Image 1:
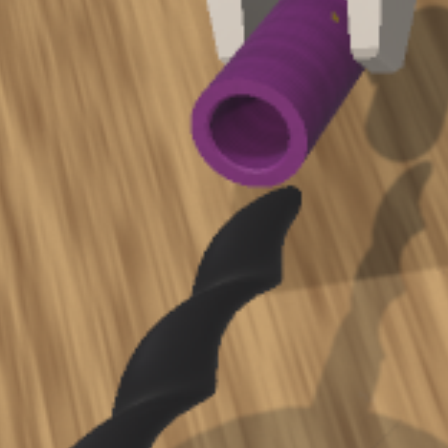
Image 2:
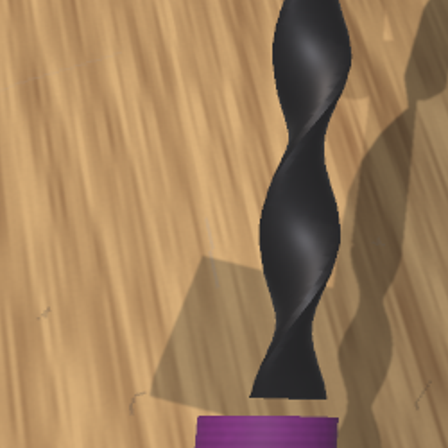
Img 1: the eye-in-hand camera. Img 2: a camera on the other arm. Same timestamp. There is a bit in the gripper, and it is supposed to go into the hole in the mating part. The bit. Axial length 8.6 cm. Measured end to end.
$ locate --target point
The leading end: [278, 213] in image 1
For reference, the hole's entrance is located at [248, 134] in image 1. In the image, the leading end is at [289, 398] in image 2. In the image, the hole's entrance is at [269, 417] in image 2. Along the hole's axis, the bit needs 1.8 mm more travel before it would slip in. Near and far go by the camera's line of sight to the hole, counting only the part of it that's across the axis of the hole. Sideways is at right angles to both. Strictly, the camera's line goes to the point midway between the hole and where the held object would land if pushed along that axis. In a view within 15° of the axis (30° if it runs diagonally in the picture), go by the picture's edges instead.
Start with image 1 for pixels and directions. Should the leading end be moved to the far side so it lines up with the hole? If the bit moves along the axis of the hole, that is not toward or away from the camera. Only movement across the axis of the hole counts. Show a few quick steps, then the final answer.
Image 1: leading end at [278, 213], hole at [248, 134]
Image 2: leading end at [289, 398], hole at [269, 417]
Let g be the gap along the axis, d the offset away from image 1's camera, and s the offset to the right in image 1
s ≈ 5.7 mm
In image 1 it looks 4.0 mm out along the axis: 0.53 g + 0.85 d - 0.03 s = 4.0
In image 2 it looks 1.6 mm out along the axis: 1.0 g - 0.01 d - 0.02 s = 1.6
Solving: g = 1.8 mm, d = 3.8 mm
=> No
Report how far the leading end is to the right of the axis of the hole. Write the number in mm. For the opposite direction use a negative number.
+5.7
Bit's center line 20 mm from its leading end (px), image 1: [198, 335]
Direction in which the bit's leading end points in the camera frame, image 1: [0.13, -0.53, 0.84]
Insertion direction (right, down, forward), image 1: [0.13, -0.53, 0.84]
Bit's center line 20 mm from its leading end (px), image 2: [304, 169]
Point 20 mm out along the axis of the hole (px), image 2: [286, 170]
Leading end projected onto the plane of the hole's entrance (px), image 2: [287, 419]
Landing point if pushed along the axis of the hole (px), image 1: [284, 203]
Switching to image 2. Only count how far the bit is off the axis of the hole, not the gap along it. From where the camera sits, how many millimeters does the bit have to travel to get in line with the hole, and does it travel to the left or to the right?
1.4 mm, to the left
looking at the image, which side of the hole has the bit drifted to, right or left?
right
